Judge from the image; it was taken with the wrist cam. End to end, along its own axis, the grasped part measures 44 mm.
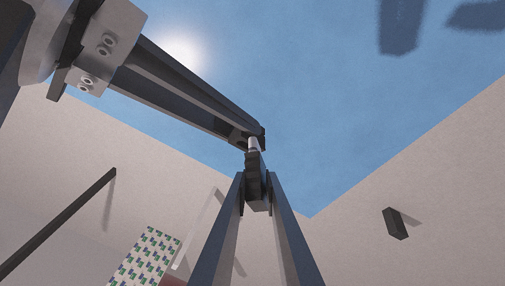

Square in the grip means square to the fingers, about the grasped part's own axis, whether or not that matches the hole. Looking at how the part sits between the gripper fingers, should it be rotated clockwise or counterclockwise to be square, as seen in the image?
Clockwise

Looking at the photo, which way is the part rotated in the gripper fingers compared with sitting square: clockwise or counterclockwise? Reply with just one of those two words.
counterclockwise

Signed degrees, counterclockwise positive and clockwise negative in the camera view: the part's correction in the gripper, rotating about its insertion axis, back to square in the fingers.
-13°

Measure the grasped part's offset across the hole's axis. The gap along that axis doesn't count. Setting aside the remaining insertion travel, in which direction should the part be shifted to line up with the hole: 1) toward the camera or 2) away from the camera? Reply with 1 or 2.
2

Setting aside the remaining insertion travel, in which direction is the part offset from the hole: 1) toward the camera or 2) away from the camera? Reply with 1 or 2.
1

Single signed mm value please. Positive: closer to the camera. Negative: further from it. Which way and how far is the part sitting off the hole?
23.7

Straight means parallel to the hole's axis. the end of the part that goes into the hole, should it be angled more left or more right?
right

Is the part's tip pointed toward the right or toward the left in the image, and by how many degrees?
Toward the left, 2°

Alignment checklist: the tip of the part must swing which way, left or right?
right

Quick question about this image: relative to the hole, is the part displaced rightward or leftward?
It's displaced rightward.

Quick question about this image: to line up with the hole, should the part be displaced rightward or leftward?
It should be displaced leftward.

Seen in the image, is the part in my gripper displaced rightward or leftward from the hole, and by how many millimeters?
Rightward, 5.9 mm

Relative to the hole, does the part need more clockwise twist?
No.
